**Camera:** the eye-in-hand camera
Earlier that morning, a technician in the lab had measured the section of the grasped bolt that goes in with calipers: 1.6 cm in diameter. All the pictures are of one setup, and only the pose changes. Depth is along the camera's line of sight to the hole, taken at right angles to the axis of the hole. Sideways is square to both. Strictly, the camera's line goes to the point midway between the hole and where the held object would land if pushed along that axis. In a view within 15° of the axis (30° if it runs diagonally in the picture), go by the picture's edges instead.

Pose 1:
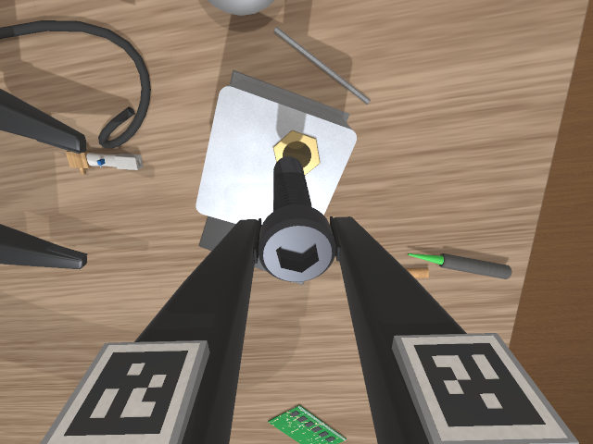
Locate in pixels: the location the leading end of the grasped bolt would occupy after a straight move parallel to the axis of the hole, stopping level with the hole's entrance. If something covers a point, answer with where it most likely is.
[288, 157]

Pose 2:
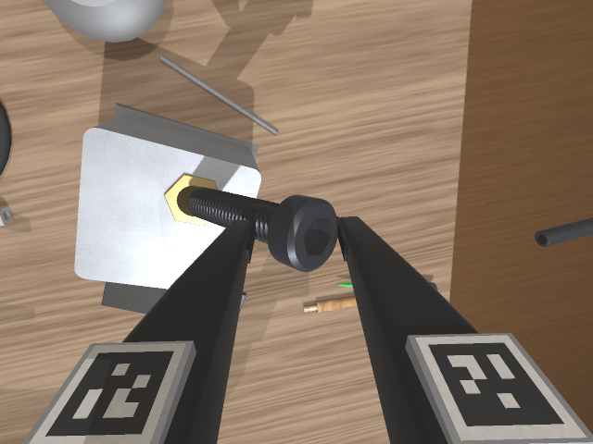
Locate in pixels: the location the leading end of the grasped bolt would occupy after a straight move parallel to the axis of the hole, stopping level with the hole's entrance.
[202, 198]

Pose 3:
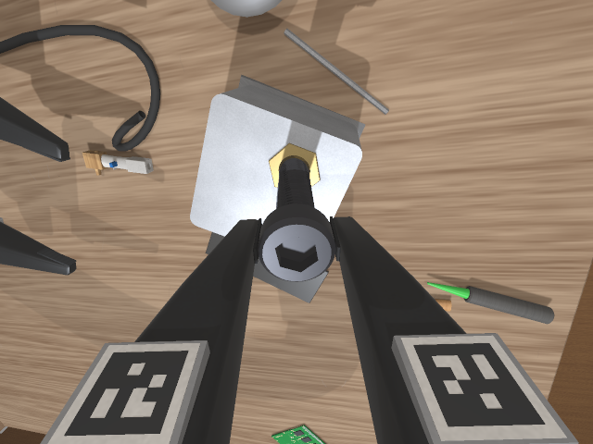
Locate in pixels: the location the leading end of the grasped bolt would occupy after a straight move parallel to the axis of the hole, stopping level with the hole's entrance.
[294, 171]

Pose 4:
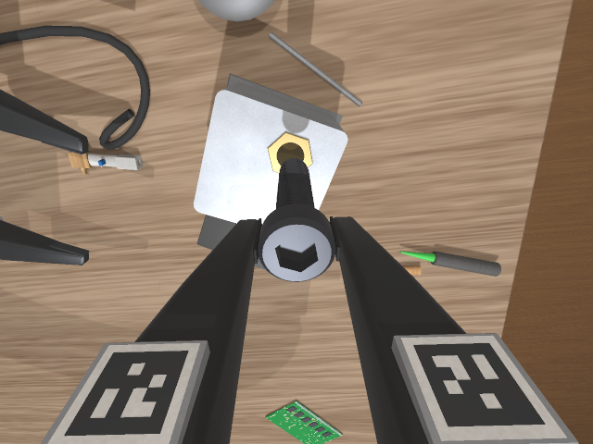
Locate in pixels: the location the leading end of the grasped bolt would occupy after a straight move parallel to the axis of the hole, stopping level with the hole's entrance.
[293, 156]

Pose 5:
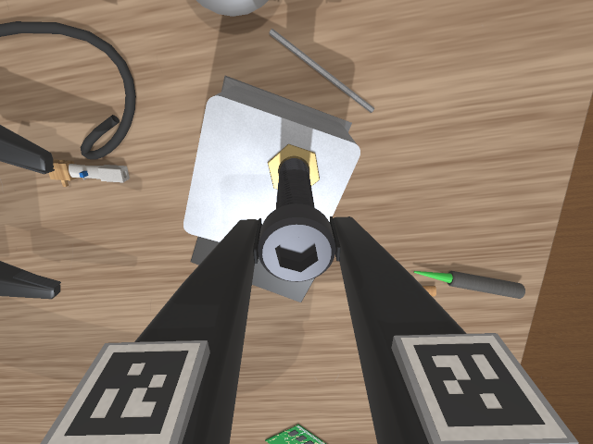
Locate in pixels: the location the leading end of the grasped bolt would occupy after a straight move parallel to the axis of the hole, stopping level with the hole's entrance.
[294, 171]

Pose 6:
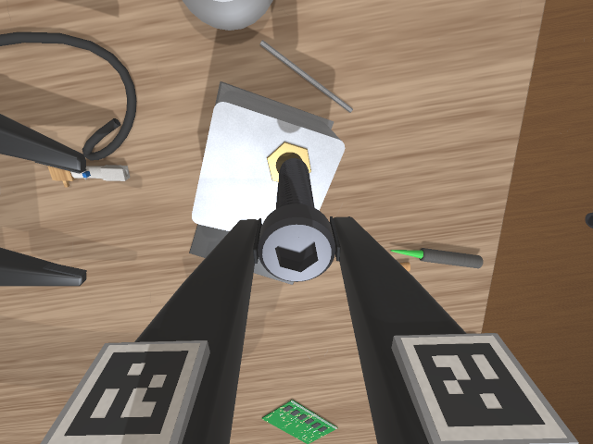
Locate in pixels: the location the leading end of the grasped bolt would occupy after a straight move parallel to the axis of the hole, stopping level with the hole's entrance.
[289, 155]

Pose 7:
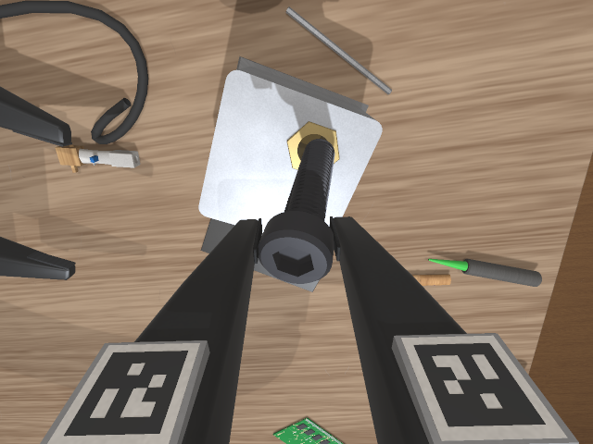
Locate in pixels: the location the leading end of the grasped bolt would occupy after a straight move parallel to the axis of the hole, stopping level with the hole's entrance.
[319, 150]

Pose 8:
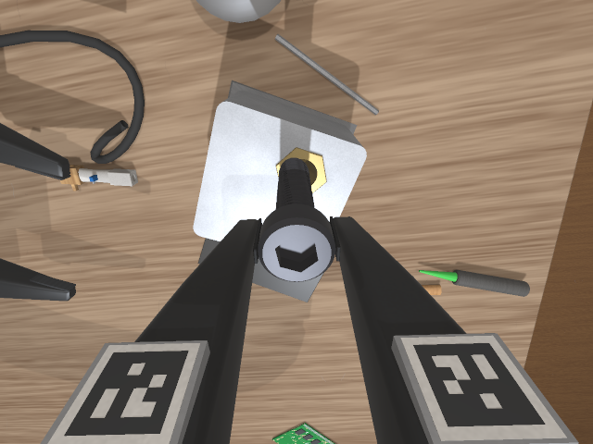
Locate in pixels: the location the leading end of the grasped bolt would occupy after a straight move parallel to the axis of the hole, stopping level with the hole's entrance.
[293, 169]
